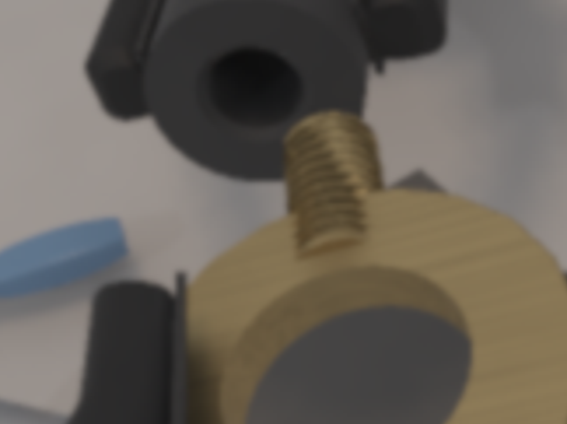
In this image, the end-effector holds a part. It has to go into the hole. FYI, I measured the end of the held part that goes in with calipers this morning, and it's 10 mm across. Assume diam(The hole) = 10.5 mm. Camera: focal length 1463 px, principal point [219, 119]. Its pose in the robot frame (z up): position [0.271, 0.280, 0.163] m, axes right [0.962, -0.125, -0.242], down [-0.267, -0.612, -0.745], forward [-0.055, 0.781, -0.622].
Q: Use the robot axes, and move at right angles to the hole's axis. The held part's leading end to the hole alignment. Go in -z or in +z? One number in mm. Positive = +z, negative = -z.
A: 1.9
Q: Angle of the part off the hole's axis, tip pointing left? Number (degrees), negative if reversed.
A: 9
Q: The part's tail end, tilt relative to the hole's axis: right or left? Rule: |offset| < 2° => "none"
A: right
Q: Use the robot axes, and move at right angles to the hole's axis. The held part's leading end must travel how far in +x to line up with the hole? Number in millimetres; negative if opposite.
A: -8.5
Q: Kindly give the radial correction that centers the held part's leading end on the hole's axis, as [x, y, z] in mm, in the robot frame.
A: [-8.5, 2.4, 1.9]
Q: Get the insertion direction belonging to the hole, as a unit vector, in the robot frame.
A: [0.25, 0.96, -0.10]
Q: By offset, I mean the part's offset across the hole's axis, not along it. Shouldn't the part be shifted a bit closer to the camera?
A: No
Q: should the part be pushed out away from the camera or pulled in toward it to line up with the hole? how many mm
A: pushed out away from the camera, 1.2 mm
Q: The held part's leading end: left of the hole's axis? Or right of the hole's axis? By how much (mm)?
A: right, 8.9 mm
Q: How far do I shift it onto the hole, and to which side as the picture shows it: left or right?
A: 8.9 mm to the left
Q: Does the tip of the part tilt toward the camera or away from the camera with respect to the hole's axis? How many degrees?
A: toward, 6°
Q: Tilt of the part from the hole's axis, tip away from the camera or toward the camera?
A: toward
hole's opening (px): [253, 94]
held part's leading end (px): [330, 145]
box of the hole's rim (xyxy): [205, 53, 301, 133]
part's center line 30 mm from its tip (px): [353, 383]
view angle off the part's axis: 44°
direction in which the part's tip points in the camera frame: [-0.01, -0.68, 0.74]
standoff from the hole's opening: 8.4 mm
